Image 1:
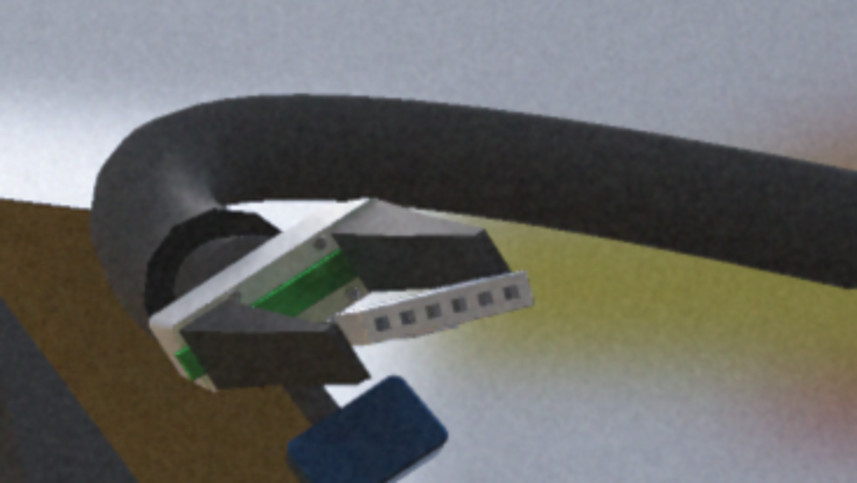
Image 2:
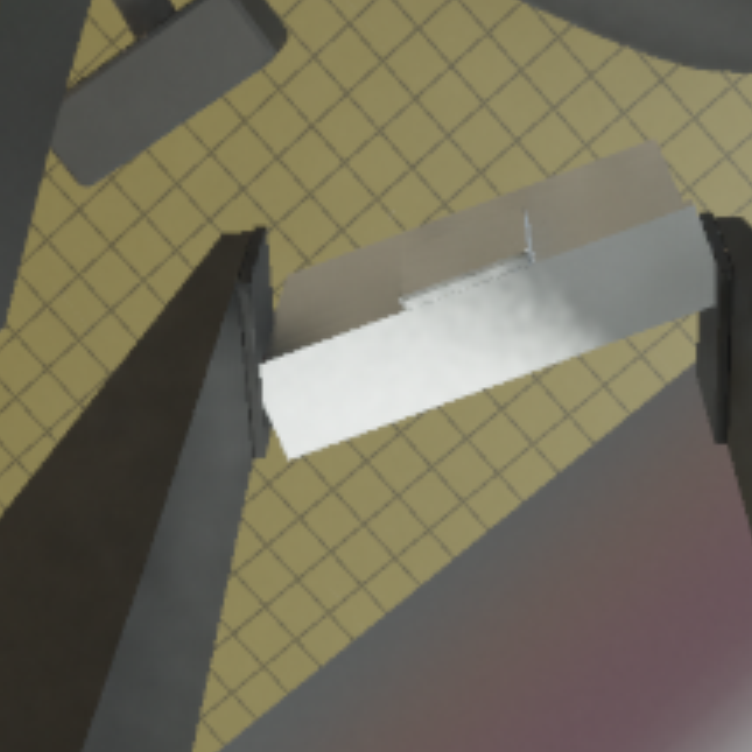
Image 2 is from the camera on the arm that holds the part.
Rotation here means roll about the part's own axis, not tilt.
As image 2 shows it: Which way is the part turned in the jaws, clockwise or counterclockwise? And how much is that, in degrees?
19 deg counterclockwise
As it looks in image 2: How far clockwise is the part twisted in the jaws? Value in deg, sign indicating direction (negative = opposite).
-19
